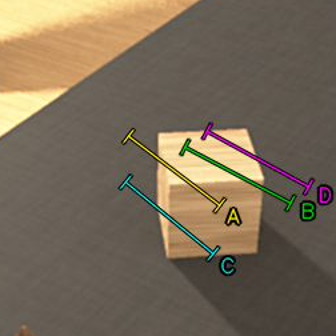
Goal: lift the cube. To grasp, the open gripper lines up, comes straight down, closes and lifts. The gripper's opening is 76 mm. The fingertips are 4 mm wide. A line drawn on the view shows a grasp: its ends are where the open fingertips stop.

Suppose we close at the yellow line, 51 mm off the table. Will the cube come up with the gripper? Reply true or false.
false
